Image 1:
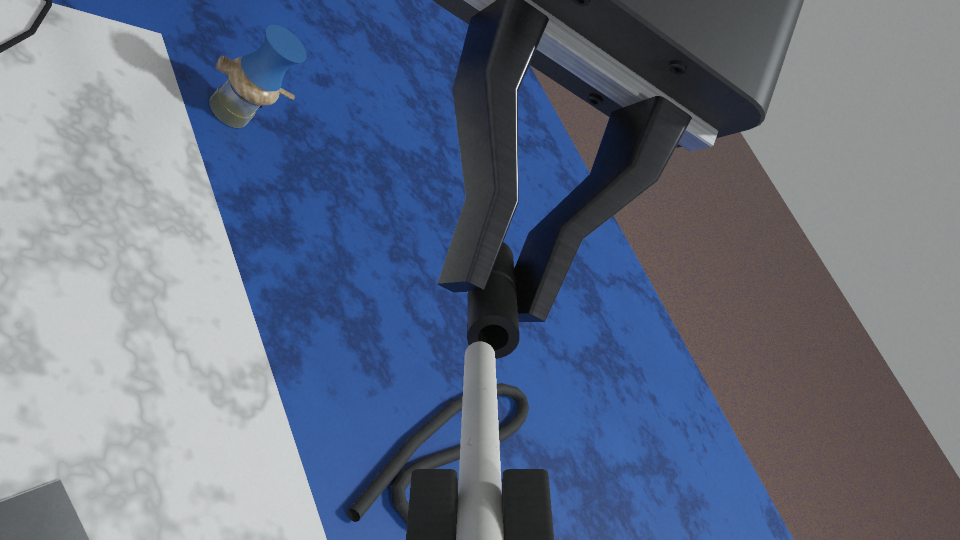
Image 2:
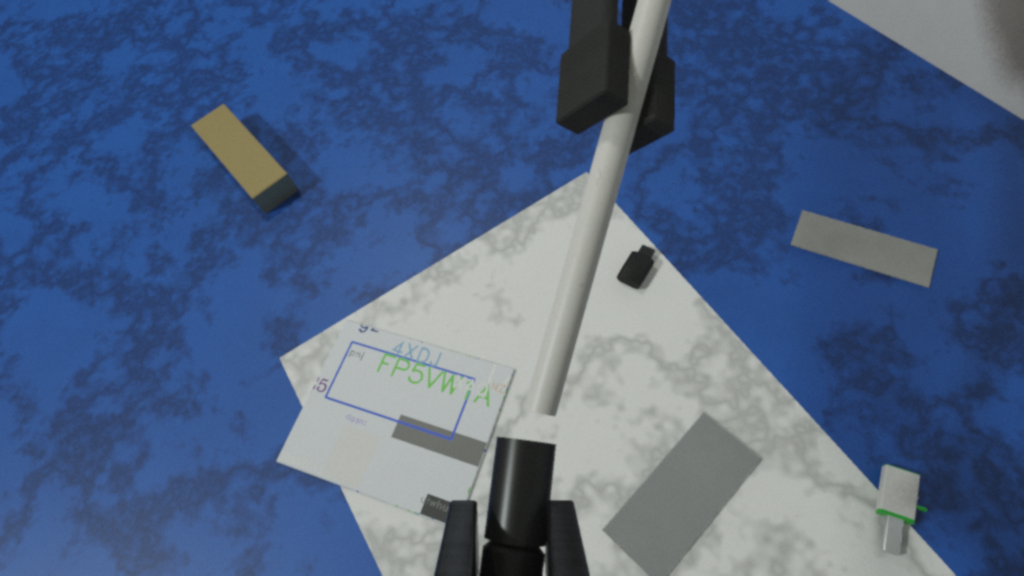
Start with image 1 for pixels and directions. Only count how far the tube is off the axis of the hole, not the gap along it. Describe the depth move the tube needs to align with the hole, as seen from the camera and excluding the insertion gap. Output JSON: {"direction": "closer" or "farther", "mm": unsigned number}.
{"direction": "closer", "mm": 0.6}
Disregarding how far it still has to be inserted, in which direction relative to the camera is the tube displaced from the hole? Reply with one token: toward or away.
away
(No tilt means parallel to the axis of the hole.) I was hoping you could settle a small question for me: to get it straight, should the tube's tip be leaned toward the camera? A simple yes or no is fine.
Yes
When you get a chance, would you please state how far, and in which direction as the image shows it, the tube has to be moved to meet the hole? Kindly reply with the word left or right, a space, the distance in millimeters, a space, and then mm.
right 3.3 mm
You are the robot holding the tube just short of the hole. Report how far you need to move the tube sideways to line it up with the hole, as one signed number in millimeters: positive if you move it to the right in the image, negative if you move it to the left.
+3.3 mm
